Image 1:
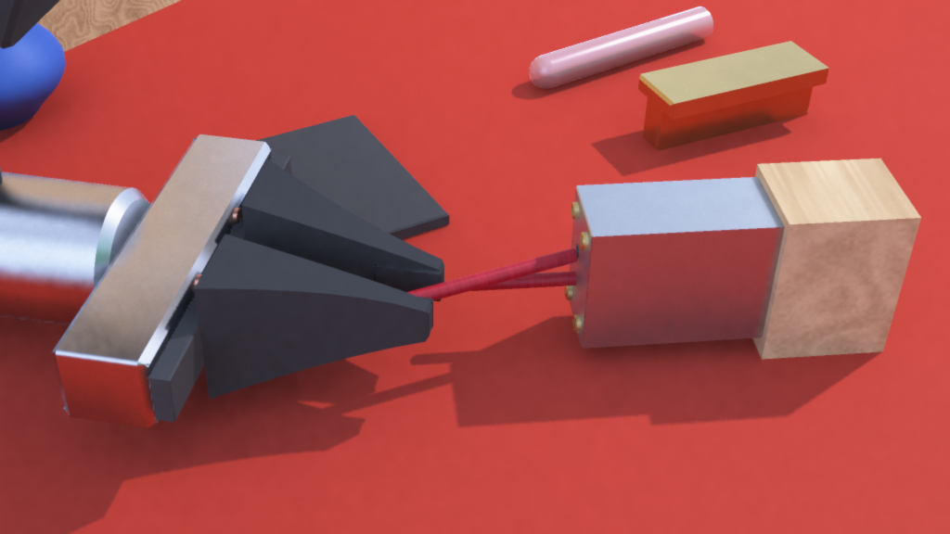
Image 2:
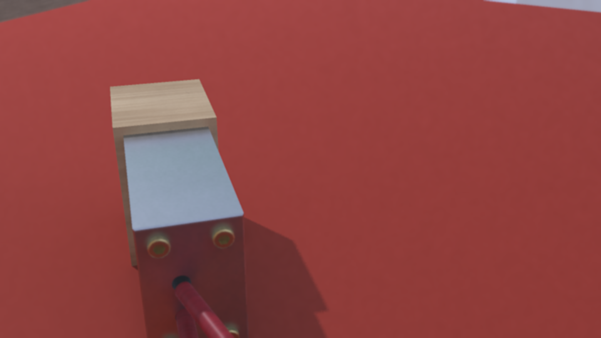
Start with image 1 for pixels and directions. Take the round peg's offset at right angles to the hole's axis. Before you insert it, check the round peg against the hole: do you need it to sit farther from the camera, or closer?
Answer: Closer
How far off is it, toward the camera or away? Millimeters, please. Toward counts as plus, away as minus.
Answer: -0.7 mm
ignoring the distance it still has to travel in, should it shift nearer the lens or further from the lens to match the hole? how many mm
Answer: nearer the lens, 0.7 mm
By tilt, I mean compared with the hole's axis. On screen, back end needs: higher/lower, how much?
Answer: Higher, 11°
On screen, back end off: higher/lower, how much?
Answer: Lower, 11°
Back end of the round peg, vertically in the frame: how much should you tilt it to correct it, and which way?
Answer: 11°, up
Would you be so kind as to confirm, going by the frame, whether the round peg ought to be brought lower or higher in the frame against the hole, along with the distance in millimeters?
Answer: Higher, 1.0 mm
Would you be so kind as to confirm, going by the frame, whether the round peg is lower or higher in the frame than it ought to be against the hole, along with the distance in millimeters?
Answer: Lower, 1.0 mm
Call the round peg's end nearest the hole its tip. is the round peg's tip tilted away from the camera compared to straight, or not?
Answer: yes
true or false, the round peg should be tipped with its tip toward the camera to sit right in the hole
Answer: true
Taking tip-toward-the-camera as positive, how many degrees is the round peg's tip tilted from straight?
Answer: -14 degrees
